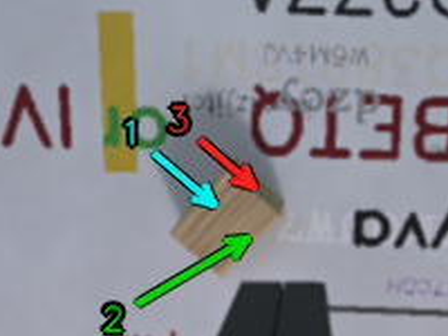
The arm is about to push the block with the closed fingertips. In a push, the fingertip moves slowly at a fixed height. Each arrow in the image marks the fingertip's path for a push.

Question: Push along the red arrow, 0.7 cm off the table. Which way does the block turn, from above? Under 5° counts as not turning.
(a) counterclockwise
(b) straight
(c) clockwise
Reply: c
